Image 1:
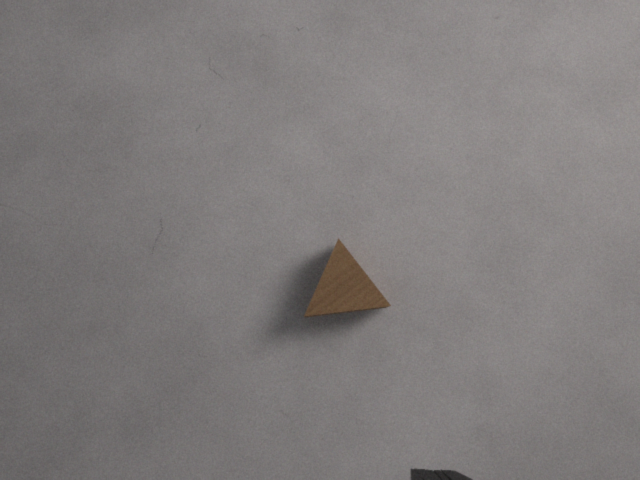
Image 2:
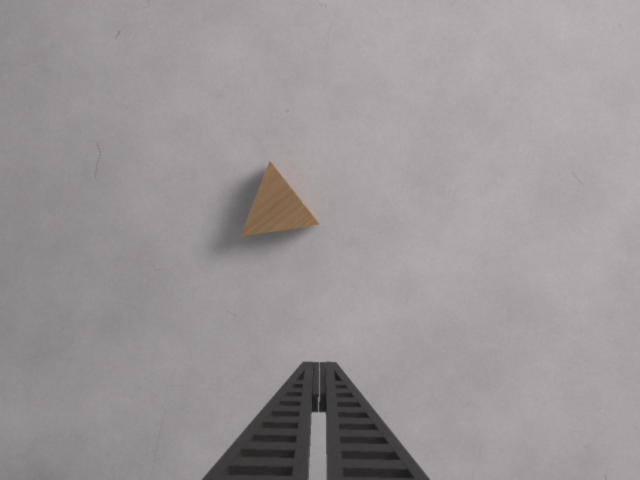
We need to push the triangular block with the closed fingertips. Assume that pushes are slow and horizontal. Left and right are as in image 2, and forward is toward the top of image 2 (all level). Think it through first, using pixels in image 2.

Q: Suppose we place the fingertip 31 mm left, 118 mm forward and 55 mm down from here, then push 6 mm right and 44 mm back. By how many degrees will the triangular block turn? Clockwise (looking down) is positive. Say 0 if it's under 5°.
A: Center of mass: [277, 207]
Path: [257, 96] to [271, 185]
Looking along the push, its line passes 2 mm right of the center of mass.
That leaves almost no lever to turn it.
Answer: 0
